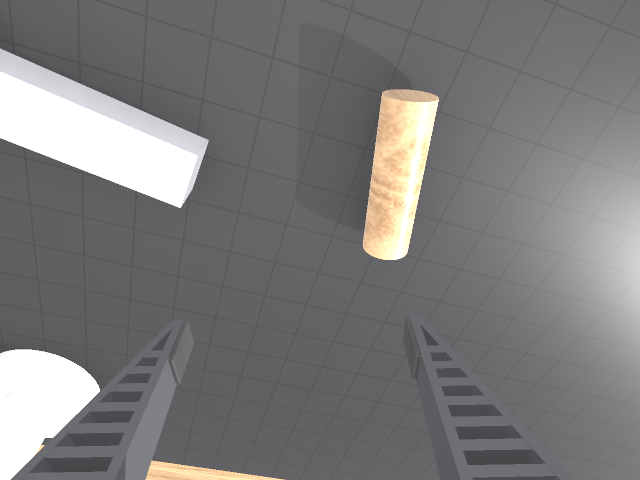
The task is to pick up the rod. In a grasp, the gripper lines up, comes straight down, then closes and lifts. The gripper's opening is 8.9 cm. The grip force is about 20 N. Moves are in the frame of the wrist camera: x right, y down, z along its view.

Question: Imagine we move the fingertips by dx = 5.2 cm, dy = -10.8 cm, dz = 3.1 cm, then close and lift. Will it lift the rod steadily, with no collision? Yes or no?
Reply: Yes
